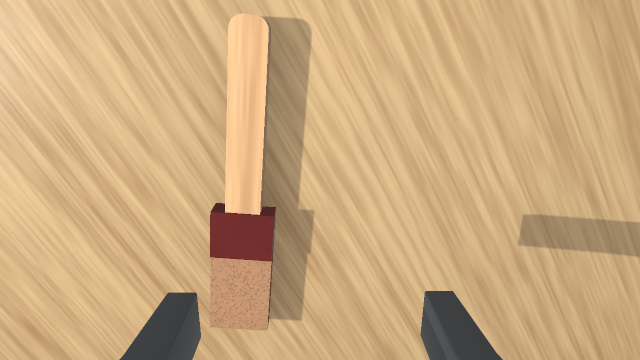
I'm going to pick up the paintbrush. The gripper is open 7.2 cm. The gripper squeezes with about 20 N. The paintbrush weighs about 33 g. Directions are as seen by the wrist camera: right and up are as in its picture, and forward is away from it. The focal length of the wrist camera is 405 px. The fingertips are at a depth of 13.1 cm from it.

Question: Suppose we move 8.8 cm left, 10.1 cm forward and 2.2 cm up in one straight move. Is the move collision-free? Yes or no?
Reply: No
